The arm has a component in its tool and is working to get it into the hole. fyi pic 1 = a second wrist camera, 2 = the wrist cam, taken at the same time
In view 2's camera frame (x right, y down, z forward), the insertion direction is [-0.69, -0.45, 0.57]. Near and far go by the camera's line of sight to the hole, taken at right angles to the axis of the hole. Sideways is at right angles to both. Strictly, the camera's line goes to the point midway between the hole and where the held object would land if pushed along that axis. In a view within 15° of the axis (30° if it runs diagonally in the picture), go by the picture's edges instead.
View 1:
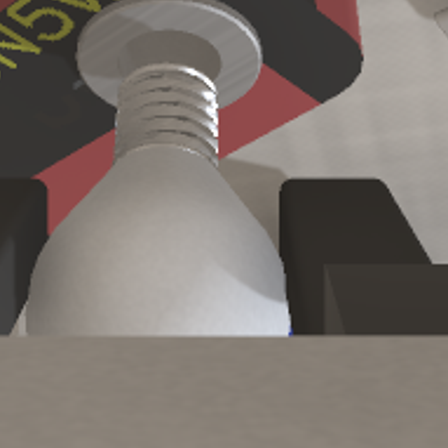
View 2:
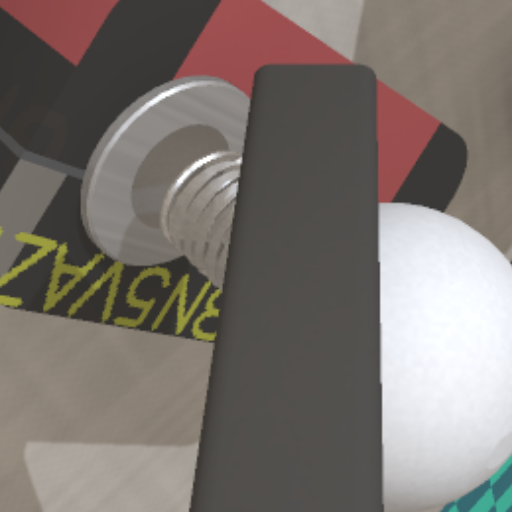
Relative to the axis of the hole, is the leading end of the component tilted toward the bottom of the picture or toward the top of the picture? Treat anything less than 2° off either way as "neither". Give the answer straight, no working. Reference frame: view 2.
neither

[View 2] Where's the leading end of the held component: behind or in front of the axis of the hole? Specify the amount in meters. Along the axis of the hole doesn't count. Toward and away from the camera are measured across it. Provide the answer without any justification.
0.0001 m in front
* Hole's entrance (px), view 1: (169, 64)
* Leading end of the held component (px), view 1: (168, 92)
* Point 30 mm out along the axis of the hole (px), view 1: (163, 258)
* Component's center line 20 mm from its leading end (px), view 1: (162, 220)
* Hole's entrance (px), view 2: (182, 177)
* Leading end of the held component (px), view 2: (205, 197)
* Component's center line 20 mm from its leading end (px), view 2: (313, 289)
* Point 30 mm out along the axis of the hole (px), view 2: (346, 310)
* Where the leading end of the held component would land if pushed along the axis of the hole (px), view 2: (181, 177)
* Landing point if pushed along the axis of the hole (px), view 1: (169, 63)

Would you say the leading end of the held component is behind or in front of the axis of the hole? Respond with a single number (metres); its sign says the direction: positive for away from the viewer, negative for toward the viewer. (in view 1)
-0.0001
